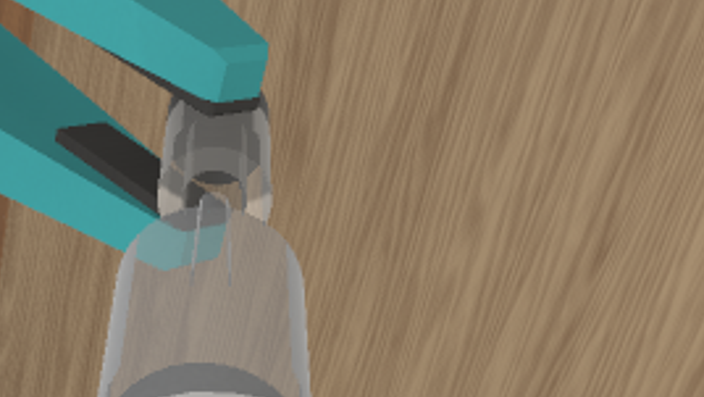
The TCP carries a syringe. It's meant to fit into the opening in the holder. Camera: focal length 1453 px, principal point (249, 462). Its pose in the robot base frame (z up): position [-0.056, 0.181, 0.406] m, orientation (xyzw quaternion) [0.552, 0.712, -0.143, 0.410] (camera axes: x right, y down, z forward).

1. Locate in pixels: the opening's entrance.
(214, 200)
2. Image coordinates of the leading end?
(214, 205)
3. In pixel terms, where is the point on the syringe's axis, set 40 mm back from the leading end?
(205, 380)
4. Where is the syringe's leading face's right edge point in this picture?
(229, 206)
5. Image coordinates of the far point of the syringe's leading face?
(213, 219)
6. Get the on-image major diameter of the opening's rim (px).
65 px
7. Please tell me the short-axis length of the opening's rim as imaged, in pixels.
59 px
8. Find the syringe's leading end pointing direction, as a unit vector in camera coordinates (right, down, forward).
[0.00, -0.57, 0.82]
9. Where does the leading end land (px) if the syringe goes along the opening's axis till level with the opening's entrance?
(214, 200)
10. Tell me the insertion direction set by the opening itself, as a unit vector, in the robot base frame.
[-0.17, -0.74, -0.65]
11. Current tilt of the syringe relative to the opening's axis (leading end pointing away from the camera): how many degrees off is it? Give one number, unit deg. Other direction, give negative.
0.0
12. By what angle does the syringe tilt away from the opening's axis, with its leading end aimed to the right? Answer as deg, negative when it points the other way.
0.0
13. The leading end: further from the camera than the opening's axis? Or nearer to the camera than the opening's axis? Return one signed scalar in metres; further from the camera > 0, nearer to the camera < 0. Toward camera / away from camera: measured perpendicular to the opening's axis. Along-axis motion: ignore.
0.0000
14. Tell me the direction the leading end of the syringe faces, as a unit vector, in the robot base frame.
[-0.17, -0.74, -0.65]
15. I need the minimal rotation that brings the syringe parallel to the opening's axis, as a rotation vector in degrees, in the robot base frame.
[0, 0, 0]
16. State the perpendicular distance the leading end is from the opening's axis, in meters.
0.0000 m
